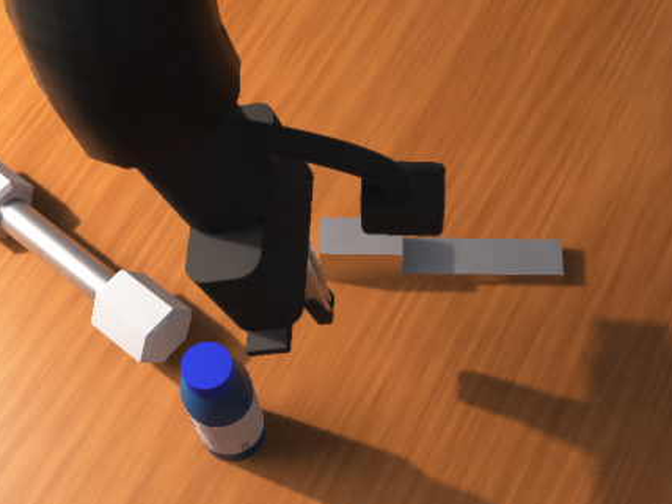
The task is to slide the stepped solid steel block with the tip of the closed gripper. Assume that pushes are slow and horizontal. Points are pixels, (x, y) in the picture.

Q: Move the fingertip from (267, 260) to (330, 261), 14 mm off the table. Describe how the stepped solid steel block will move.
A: It slides along with almost no turn.
